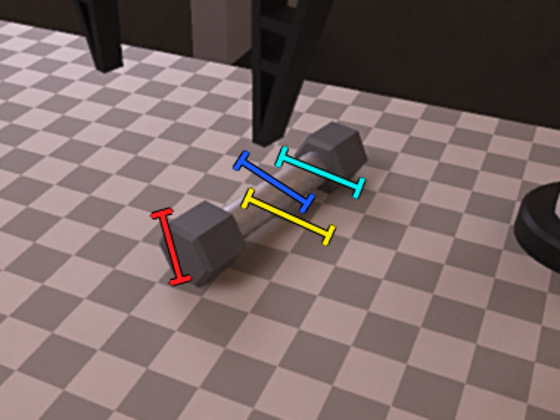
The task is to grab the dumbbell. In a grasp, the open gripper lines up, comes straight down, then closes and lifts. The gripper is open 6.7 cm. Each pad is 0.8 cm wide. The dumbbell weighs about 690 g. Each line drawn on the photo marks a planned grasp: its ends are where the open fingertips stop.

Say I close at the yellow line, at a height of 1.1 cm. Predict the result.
It's held firmly, and lifts cleanly.
